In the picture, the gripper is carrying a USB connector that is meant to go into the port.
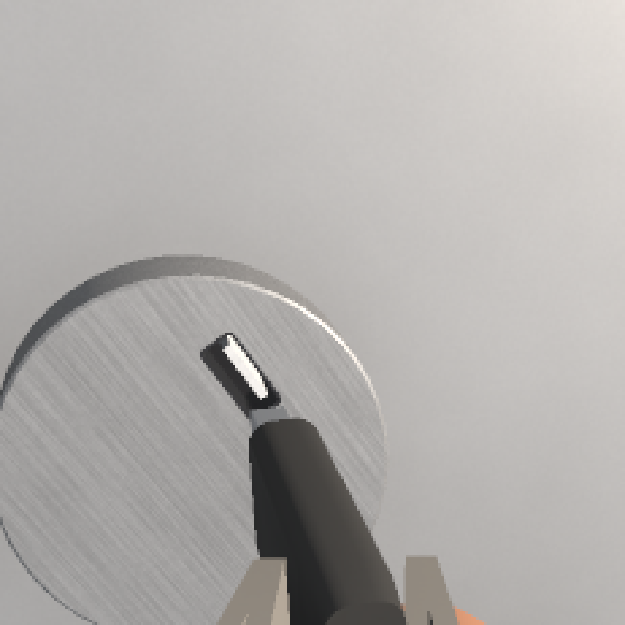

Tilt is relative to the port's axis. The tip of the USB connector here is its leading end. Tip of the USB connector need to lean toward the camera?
No
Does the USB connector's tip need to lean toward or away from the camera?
It needs to lean away from the camera.
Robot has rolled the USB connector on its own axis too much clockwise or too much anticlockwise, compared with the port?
clockwise
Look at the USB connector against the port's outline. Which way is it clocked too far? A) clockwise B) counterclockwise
A
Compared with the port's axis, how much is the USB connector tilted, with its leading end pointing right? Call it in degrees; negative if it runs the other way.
-1
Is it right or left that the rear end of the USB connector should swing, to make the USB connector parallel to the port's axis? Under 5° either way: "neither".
neither
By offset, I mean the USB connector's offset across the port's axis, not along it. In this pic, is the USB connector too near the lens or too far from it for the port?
Too far
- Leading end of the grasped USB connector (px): (270, 451)
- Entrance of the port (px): (241, 377)
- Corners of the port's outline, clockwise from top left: (201, 353), (229, 333), (279, 400), (252, 419)
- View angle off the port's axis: 17°
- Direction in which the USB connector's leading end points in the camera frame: [-0.28, -0.45, 0.85]
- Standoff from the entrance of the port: 31.2 mm
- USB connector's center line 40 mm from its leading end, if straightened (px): (320, 584)
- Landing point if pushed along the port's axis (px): (244, 382)
